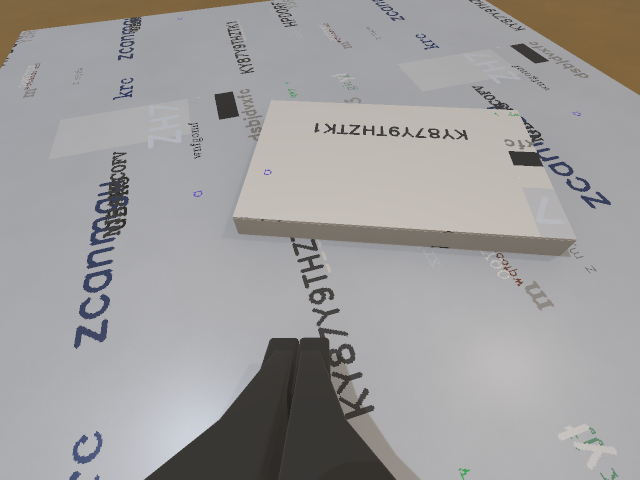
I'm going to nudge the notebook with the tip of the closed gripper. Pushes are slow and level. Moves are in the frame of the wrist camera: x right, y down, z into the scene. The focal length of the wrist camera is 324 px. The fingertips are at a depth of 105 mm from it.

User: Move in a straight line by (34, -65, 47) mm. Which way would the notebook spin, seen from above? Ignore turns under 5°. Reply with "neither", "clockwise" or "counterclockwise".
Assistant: neither
